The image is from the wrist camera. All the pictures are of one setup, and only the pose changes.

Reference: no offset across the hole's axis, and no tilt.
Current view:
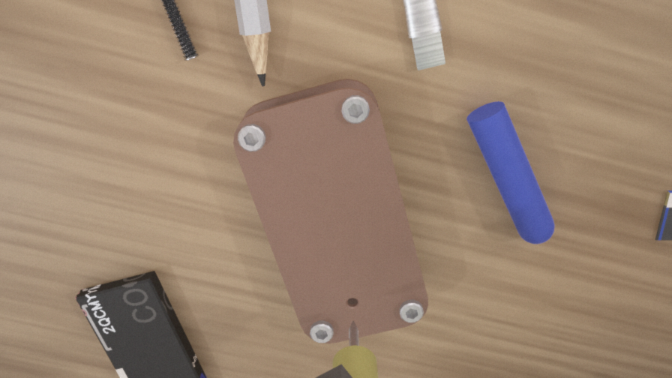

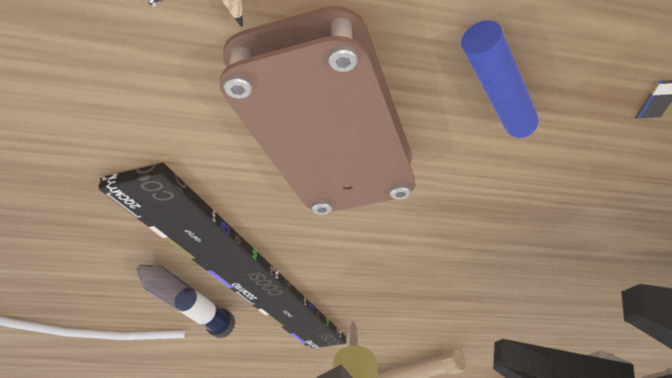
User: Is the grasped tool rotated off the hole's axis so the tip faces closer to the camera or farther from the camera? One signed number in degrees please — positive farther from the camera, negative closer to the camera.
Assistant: 34

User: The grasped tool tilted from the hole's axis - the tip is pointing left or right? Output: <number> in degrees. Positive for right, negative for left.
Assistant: 1

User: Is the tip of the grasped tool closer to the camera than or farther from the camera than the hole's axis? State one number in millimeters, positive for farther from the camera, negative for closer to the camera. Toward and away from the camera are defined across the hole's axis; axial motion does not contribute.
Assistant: -2.4
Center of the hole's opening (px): (347, 188)

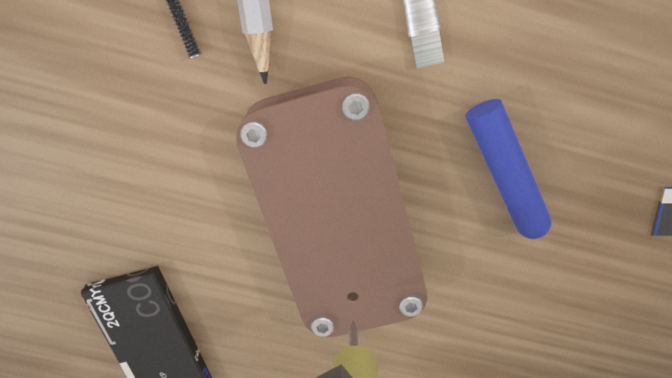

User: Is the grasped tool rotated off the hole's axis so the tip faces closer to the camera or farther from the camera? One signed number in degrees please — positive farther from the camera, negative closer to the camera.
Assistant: 0

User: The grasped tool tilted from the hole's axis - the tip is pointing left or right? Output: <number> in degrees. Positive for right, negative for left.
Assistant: 0

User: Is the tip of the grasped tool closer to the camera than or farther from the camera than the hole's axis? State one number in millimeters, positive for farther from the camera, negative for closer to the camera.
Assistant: 0.0
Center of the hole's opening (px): (352, 297)

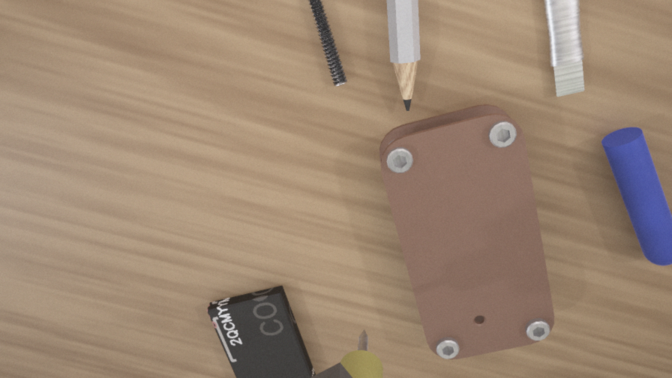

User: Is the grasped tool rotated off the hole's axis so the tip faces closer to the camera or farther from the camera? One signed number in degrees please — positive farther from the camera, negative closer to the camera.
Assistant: 3

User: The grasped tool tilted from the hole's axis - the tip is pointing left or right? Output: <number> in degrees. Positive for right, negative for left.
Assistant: 3

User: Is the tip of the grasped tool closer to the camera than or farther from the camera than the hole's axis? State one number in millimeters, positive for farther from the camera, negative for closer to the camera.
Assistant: -11.2
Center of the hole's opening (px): (479, 320)

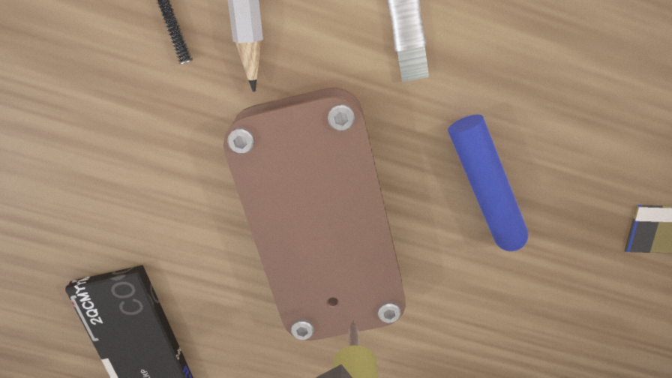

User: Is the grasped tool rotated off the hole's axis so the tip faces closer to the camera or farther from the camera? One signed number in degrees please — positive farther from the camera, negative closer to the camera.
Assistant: 0

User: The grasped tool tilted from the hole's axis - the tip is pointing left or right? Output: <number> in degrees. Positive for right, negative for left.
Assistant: 0

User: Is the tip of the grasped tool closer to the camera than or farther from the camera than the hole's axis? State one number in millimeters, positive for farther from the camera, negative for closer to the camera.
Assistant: -3.4
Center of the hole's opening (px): (332, 302)

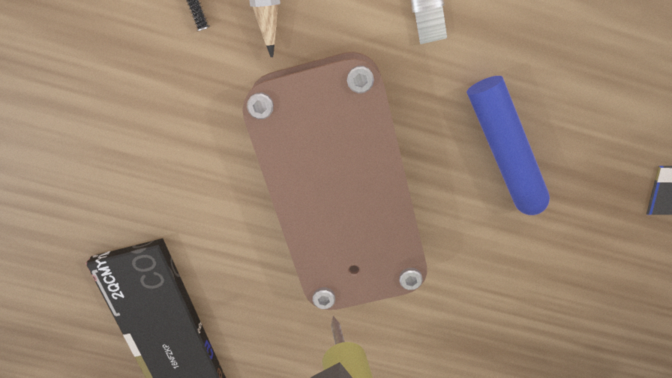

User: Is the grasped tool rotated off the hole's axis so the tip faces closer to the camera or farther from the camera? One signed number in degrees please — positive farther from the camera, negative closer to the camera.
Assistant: -2

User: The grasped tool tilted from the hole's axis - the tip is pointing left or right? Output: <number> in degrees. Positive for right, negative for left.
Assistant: -10

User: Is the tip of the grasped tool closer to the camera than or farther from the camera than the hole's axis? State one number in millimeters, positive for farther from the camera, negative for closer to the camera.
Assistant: 3.6
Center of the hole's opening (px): (354, 270)

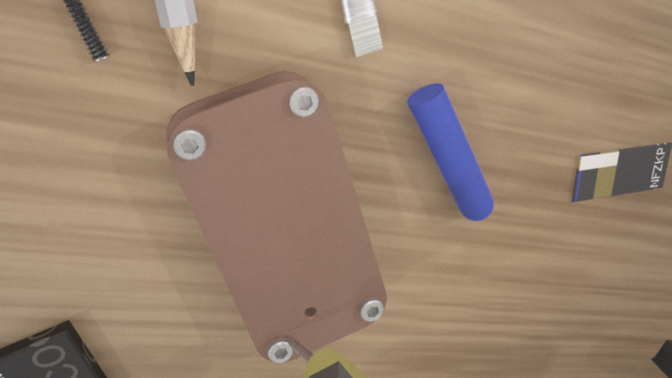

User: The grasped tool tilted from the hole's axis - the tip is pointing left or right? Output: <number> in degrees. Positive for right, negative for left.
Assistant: -20

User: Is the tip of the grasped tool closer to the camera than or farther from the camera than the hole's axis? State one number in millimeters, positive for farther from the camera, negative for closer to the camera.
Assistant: 2.3
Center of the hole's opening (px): (310, 313)

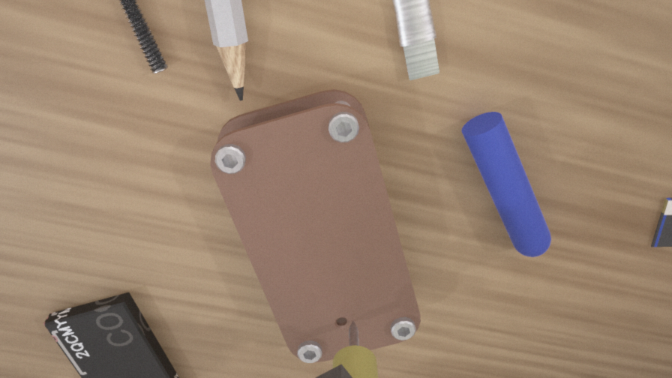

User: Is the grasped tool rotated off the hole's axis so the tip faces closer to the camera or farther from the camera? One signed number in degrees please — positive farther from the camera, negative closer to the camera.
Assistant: 4

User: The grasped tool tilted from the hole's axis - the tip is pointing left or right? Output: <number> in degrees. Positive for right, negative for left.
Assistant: 3

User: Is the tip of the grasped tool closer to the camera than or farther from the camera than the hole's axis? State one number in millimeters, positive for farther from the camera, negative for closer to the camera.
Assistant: -0.3
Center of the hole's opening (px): (341, 322)
